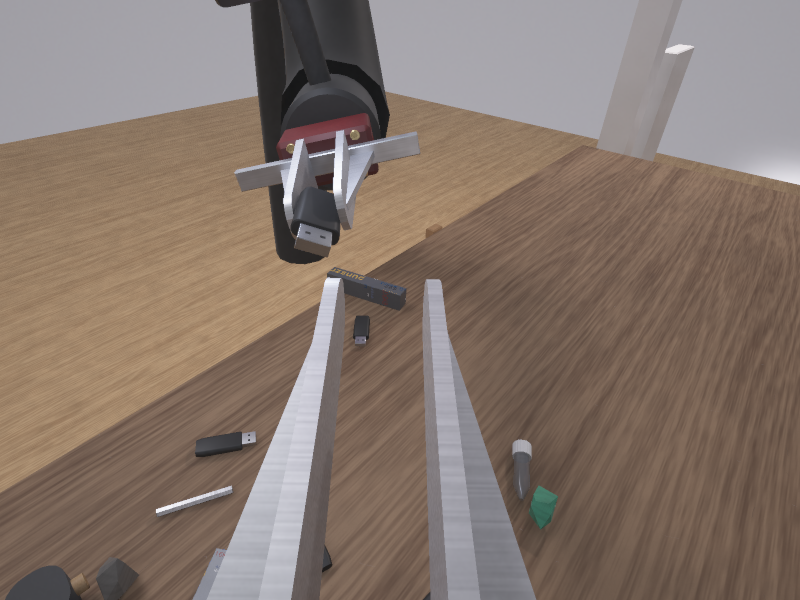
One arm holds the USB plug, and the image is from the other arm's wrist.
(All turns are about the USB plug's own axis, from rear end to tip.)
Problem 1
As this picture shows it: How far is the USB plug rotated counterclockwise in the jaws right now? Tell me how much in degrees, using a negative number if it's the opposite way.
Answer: -31
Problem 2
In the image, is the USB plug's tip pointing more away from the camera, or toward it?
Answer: toward
